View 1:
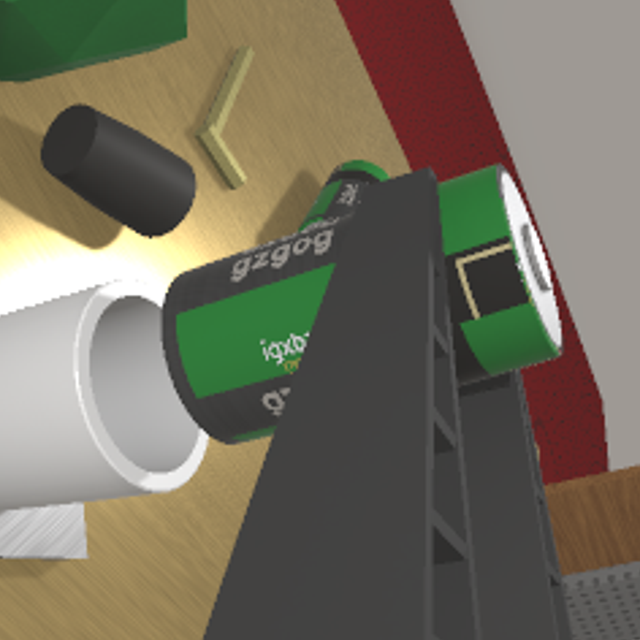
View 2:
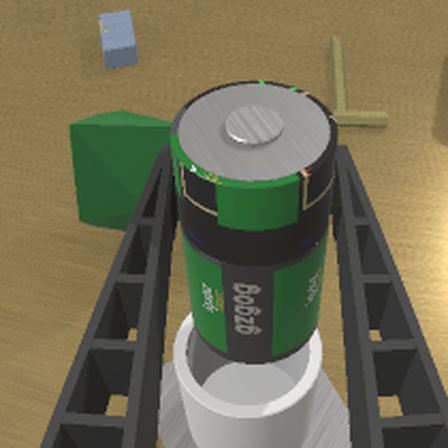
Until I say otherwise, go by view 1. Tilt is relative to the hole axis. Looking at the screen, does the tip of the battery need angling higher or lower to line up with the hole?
Higher
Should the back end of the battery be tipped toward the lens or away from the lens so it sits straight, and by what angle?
Toward the lens, 2°
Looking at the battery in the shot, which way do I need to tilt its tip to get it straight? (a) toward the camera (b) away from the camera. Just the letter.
b
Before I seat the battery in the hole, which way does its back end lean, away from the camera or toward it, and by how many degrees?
Away from the camera, by 2 degrees.
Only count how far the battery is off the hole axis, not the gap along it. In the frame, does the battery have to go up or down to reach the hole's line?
It has to go down in the frame.
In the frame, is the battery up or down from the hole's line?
It's up from the line in the frame.
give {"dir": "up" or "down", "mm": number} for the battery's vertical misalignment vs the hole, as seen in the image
{"dir": "up", "mm": 2.2}
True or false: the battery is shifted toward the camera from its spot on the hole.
False
